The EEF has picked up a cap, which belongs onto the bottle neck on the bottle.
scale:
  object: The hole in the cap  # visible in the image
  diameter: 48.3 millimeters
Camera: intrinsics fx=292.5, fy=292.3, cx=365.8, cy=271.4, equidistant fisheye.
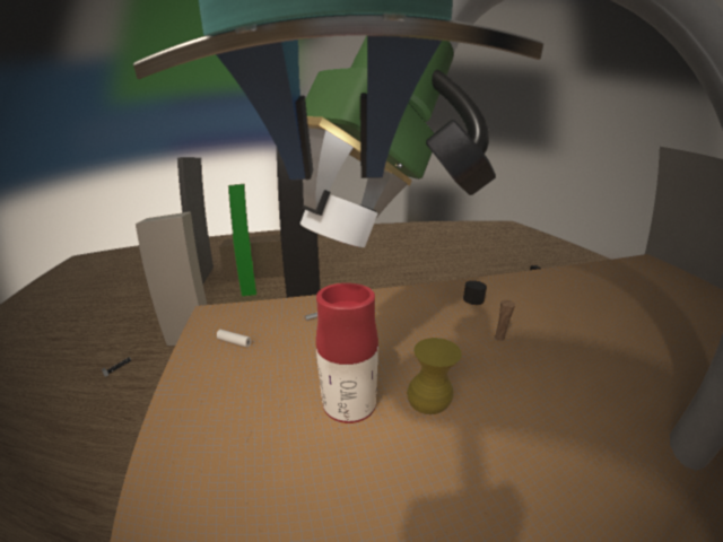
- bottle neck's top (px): [345, 294]
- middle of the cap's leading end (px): [332, 235]
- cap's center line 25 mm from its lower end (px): [344, 203]
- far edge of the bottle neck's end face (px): [344, 282]
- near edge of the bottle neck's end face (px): [346, 307]
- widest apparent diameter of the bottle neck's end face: 56 px
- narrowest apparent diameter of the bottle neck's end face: 25 px
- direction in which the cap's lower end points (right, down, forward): [-0.36, 0.92, 0.18]
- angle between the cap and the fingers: 0°
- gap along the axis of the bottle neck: 46.0 mm
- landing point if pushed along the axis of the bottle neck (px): [334, 290]

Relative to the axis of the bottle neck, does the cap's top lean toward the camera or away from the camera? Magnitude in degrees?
away, 9°

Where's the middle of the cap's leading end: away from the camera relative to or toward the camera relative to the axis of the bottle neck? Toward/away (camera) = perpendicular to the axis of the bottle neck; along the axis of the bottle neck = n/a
away

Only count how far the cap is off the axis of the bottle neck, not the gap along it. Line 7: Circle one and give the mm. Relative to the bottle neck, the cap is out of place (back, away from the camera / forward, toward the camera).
Back, away from the camera, 7.5 mm

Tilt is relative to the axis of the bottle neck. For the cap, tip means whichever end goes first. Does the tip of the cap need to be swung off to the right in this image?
Yes.

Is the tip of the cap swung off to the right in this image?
No.
